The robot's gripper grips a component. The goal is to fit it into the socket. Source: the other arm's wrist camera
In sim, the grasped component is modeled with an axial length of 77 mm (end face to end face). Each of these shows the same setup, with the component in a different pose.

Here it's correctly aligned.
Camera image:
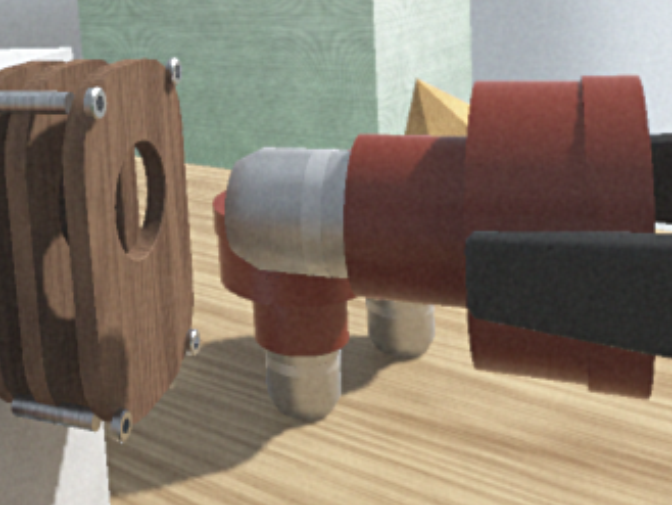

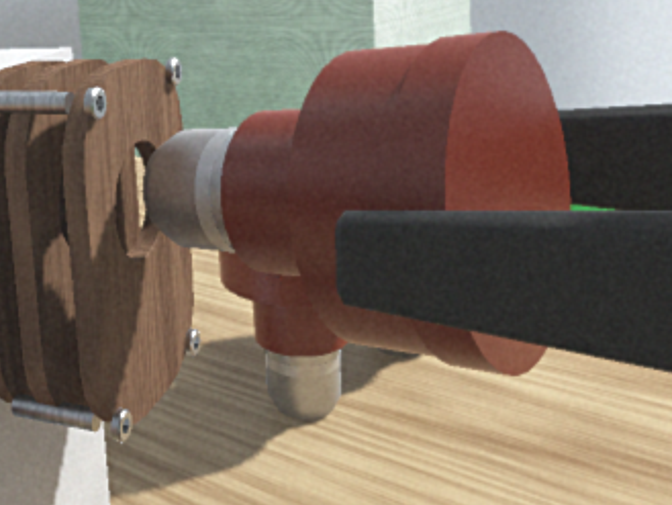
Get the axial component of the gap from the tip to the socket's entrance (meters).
0.0080

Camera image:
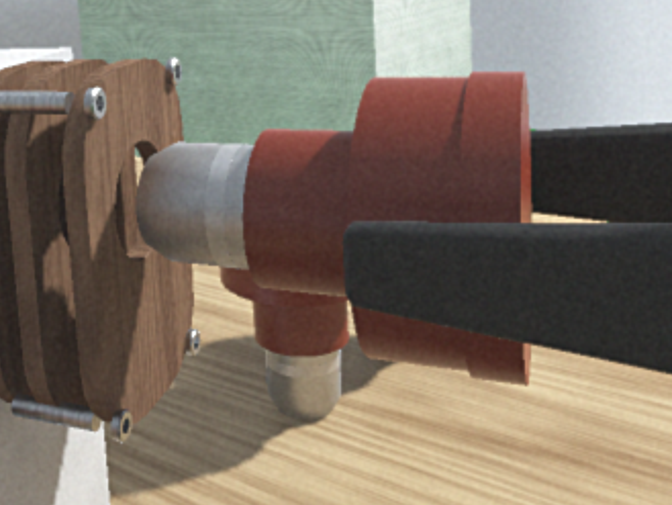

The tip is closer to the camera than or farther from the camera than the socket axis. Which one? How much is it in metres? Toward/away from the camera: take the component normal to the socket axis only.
0.0043 m closer

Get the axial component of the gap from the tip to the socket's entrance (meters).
0.0055

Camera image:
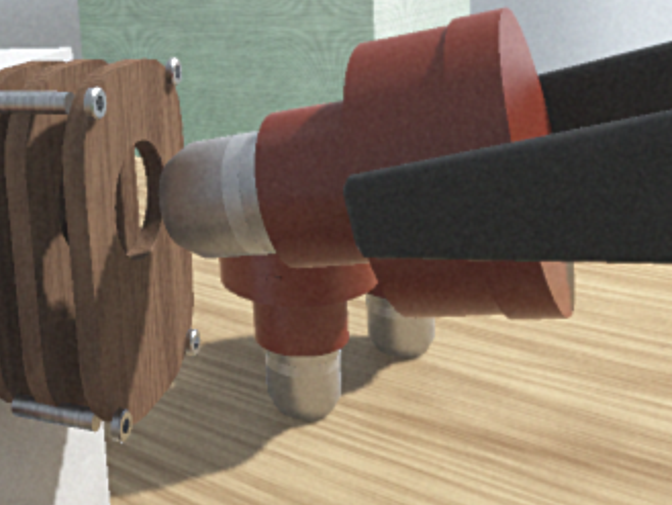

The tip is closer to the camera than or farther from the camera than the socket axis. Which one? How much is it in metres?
0.0021 m farther

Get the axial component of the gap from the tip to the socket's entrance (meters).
0.0094
